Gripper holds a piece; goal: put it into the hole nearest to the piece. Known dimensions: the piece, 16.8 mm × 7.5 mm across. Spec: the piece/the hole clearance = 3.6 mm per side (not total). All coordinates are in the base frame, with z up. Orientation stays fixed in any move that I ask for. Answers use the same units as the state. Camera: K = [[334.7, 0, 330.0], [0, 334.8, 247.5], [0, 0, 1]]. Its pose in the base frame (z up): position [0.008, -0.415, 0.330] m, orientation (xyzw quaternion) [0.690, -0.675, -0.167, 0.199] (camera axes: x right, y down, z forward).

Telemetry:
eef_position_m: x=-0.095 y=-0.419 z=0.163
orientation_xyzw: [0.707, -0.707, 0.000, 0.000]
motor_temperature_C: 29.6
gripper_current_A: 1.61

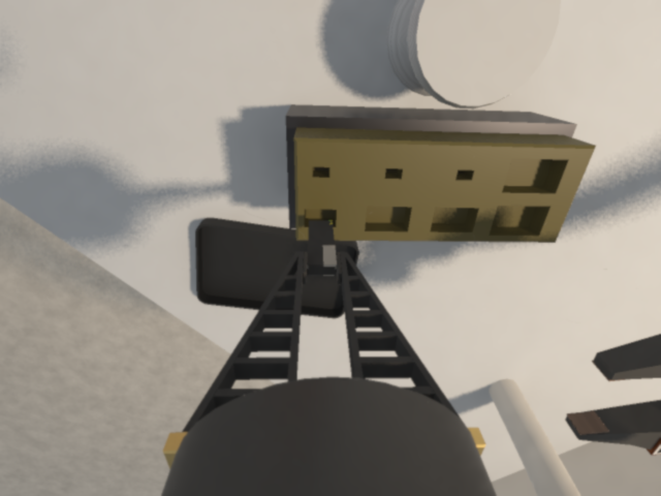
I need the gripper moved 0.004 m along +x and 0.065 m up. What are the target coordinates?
x=-0.091 y=-0.419 z=0.228
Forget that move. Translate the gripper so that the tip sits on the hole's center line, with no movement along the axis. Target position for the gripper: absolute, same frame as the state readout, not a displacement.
x=-0.095 y=-0.419 z=0.163
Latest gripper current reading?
1.61 A
